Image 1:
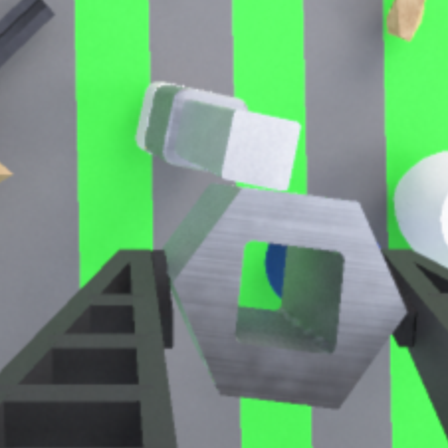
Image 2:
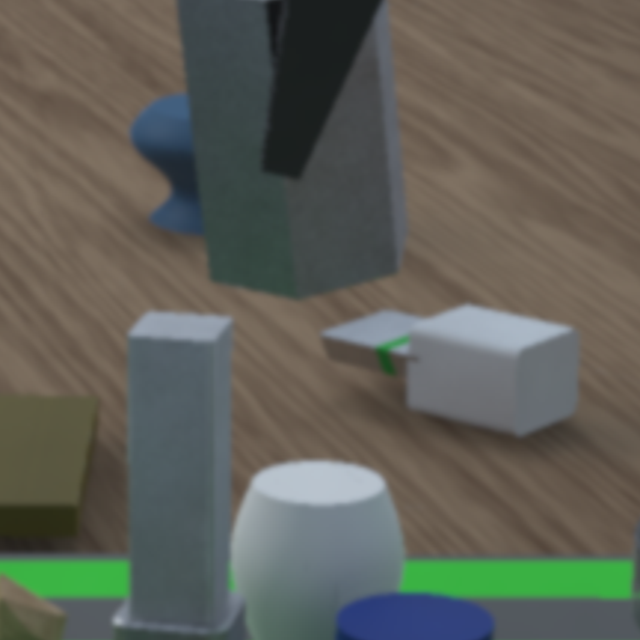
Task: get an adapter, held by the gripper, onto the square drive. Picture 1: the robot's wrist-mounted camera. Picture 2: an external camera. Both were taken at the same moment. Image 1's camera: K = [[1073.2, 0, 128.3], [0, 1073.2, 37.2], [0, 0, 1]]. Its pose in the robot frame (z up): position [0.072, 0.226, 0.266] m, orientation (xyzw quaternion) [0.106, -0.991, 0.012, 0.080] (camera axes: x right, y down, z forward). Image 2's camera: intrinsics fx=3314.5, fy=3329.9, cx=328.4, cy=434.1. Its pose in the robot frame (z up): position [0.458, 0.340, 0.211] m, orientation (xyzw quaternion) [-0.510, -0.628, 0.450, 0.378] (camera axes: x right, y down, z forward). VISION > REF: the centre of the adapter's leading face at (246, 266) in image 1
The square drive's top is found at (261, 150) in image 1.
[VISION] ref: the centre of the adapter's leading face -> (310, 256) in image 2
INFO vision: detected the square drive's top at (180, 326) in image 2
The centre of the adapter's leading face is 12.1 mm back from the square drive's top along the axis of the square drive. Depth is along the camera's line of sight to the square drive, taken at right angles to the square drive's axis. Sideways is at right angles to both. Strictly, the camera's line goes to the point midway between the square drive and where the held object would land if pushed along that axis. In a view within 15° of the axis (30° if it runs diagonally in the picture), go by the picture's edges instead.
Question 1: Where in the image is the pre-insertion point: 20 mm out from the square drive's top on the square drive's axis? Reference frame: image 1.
(295, 162)
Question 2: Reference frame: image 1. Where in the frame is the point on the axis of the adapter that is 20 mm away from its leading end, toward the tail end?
(263, 278)
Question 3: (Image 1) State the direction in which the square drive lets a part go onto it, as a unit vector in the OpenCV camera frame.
[-0.16, 0.01, 0.99]
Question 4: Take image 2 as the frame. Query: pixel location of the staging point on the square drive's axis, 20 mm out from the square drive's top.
(180, 189)
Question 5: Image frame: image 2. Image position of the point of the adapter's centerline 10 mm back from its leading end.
(303, 190)
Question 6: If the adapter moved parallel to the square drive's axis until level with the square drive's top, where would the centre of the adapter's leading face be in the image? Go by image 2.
(309, 339)
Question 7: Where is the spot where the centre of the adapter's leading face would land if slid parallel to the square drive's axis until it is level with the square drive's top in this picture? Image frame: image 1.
(228, 253)
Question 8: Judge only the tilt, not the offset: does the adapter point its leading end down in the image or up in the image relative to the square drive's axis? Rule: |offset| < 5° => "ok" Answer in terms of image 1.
ok
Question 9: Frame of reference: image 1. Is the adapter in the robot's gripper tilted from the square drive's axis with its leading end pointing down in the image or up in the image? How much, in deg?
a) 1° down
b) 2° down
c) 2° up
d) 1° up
b
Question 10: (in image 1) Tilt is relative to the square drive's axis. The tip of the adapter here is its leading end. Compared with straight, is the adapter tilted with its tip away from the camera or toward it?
It's tilted with its tip away from the camera.
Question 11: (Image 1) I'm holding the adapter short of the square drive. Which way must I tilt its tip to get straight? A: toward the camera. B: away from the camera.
A
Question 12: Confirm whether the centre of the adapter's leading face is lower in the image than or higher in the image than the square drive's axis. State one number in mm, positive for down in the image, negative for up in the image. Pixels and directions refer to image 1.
+19.1
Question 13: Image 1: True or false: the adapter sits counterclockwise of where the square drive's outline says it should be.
True.
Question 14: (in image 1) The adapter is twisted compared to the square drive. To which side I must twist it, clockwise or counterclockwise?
Clockwise
